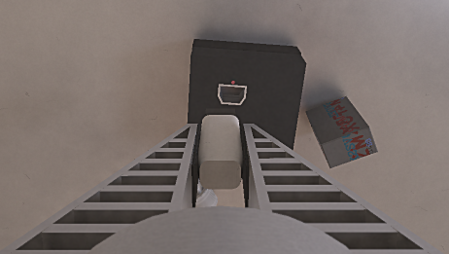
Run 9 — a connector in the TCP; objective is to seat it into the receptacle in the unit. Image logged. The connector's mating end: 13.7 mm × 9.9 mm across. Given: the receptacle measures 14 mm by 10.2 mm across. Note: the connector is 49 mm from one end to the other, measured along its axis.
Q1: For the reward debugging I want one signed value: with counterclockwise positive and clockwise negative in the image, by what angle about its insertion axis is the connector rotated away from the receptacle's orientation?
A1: 4.1°
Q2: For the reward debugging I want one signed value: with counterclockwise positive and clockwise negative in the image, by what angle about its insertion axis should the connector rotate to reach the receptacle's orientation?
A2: -4.1°
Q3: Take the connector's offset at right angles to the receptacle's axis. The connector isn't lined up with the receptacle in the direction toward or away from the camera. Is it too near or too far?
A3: Too near
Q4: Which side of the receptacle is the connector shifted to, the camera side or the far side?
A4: The camera side, 4.7 mm.
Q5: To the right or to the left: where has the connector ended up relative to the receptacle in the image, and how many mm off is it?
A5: To the left, 6.2 mm
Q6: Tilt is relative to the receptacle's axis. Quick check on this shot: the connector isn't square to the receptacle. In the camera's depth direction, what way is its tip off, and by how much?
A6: Away from the camera, 5.2°
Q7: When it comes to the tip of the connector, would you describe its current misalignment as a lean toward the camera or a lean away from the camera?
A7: Away
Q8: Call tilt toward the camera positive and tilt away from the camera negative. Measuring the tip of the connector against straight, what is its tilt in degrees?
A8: -5.2°
